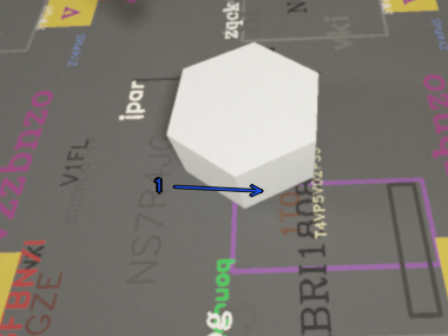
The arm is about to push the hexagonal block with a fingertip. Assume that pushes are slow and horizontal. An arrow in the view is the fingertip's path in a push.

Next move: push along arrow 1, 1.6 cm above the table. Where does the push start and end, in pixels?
From [174, 186] to [260, 190]

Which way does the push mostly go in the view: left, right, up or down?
right

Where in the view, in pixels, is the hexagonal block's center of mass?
[249, 124]

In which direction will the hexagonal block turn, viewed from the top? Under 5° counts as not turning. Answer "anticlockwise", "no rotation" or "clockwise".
anticlockwise
